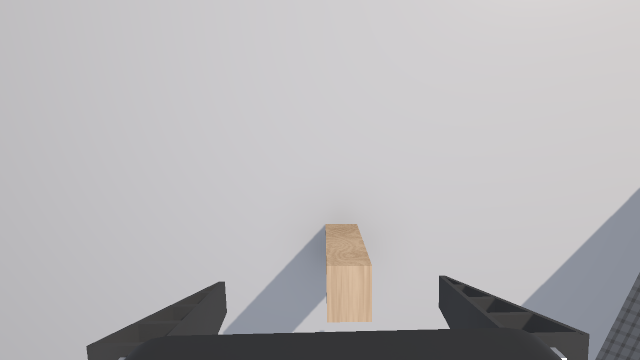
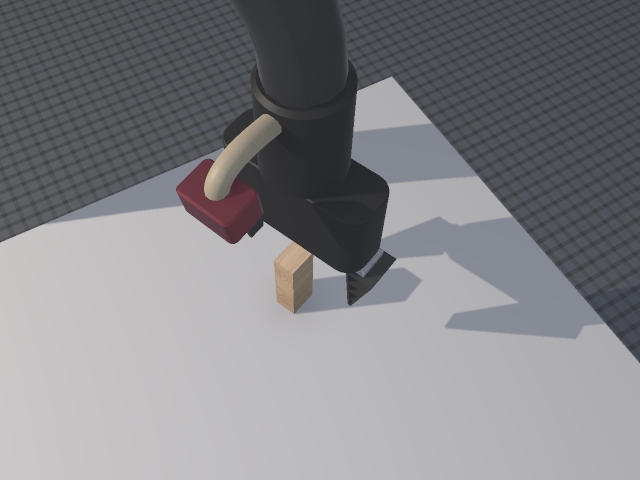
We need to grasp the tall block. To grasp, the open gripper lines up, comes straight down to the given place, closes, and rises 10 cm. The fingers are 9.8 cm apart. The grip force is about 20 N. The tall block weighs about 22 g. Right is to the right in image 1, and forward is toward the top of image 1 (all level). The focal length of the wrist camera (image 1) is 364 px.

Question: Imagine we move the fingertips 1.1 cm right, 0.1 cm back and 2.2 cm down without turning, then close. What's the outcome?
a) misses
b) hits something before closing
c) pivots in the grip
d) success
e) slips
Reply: d

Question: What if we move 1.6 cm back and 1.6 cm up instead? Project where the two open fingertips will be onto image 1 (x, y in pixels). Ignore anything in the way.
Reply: (217, 349) and (449, 344)

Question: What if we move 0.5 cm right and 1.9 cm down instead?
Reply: (246, 280) and (437, 275)

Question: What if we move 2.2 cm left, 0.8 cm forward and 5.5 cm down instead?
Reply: (213, 244) and (374, 240)

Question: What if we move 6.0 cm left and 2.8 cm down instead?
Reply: (127, 273) and (309, 268)

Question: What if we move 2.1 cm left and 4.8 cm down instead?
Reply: (211, 260) and (377, 256)

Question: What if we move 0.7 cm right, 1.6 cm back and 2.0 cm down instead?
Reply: (251, 309) and (440, 304)

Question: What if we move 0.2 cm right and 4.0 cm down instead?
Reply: (248, 265) and (421, 261)
